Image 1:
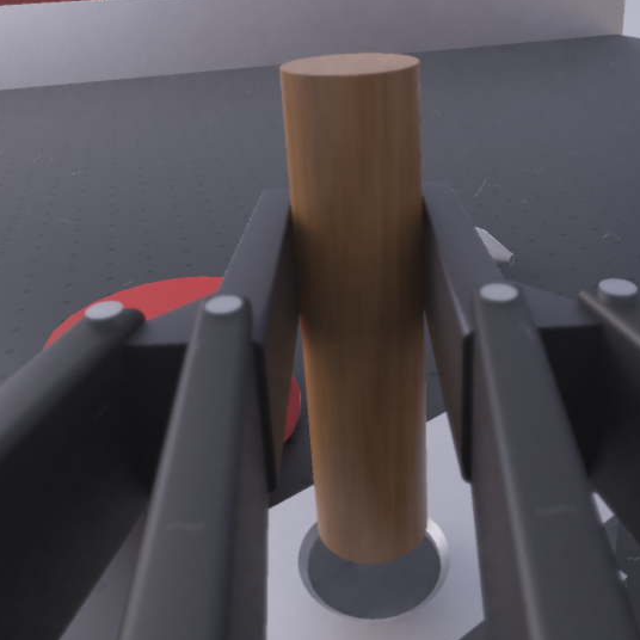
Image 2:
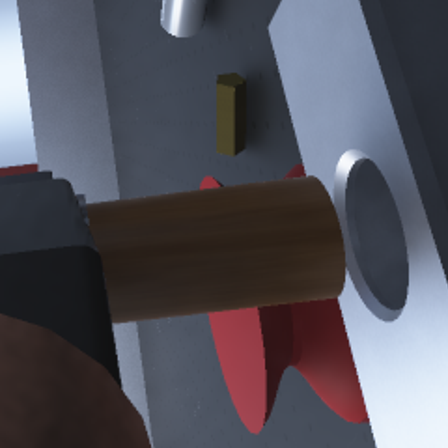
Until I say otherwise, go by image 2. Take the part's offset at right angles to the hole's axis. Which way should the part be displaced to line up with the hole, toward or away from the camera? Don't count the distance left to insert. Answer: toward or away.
toward
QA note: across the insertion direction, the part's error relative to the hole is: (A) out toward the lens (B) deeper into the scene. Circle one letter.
B
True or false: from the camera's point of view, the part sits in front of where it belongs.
False
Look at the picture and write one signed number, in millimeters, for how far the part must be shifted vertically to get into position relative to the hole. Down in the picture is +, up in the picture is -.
+0.7 mm
